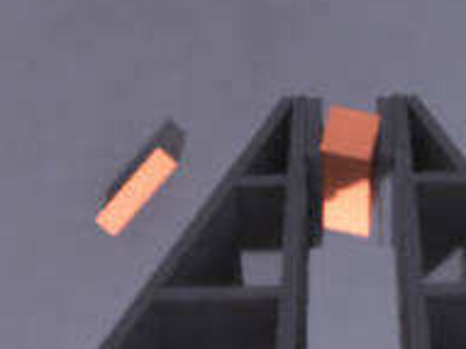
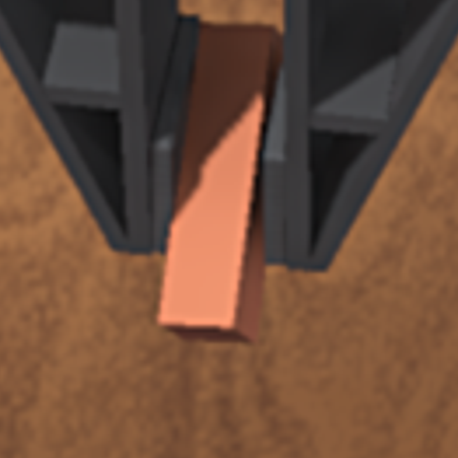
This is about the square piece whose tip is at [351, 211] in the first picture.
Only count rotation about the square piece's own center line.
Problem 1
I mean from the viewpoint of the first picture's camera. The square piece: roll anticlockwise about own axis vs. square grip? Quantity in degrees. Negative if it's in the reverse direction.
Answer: -14

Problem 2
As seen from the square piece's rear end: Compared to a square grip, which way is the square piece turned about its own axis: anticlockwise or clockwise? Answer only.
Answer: Clockwise

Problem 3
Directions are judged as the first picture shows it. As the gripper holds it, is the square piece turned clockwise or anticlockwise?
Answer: Clockwise

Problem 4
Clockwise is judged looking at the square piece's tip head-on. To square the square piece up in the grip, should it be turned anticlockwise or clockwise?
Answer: Clockwise
